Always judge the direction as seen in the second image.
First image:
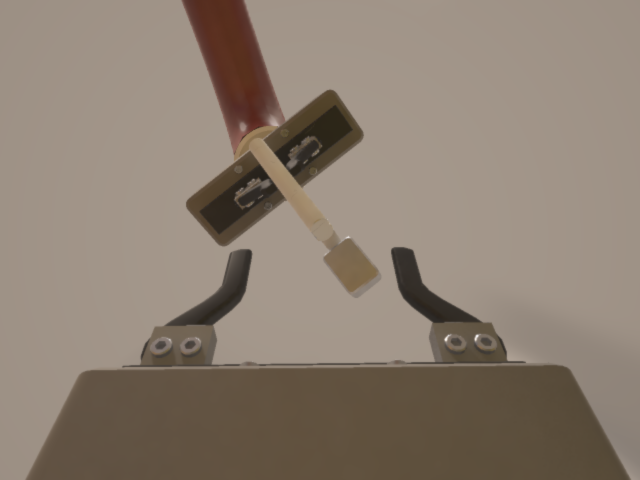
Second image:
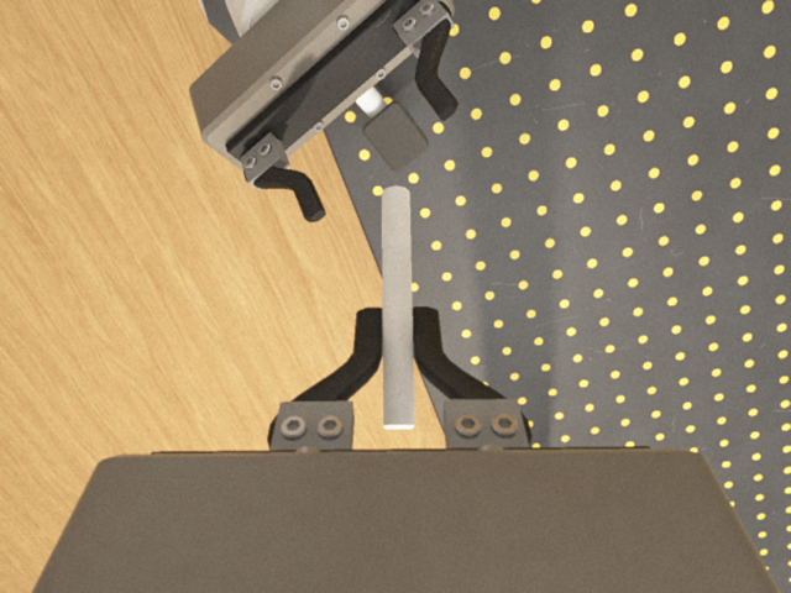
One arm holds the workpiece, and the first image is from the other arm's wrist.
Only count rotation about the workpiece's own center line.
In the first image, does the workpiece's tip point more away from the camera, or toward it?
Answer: Toward
